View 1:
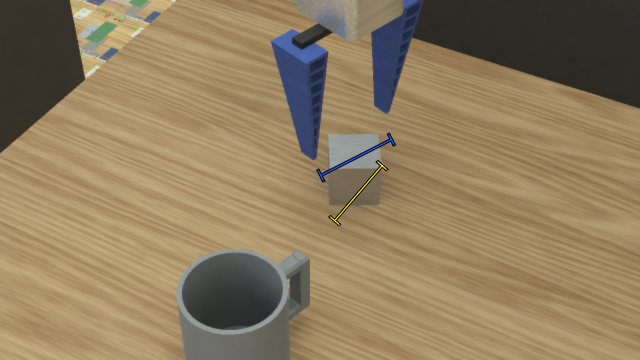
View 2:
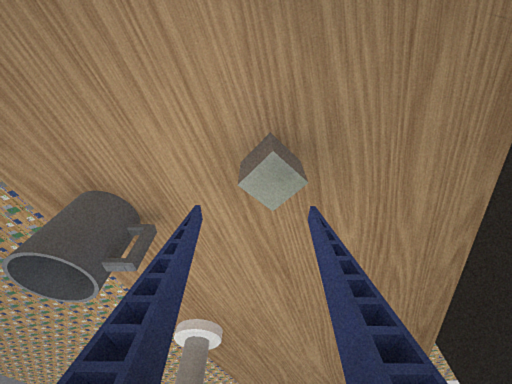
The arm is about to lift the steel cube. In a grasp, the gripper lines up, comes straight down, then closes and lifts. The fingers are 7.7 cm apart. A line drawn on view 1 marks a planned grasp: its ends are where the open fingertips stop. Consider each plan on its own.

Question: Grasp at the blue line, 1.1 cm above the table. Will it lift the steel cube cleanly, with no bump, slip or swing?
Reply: No

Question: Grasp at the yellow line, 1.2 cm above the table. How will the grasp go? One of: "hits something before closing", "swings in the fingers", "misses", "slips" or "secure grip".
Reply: hits something before closing
